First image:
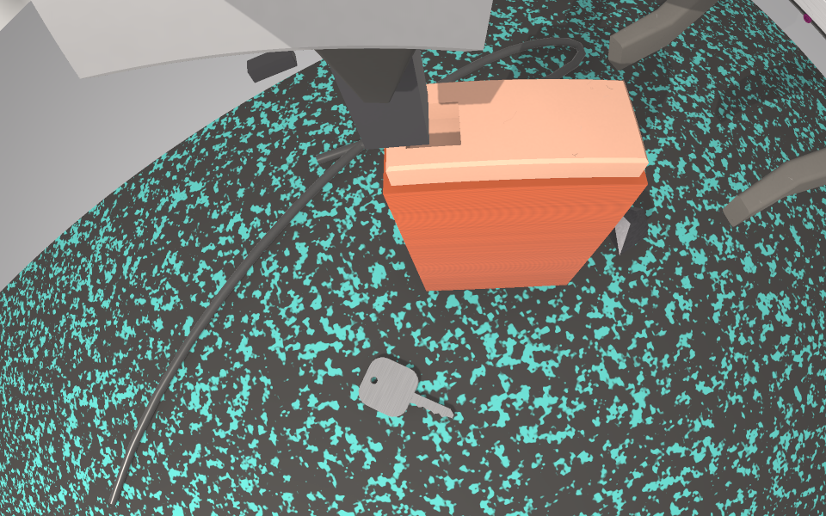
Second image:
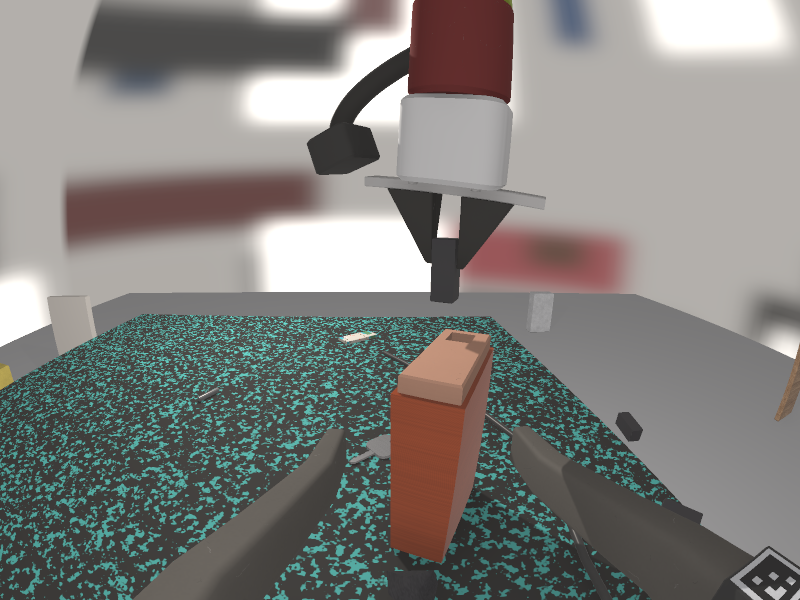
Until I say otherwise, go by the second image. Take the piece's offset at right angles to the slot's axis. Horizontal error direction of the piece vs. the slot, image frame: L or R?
L

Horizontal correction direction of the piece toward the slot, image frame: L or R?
R

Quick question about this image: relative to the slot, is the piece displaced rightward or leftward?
It's displaced leftward.

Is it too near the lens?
No

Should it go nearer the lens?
Yes

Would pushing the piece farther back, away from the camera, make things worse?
Yes
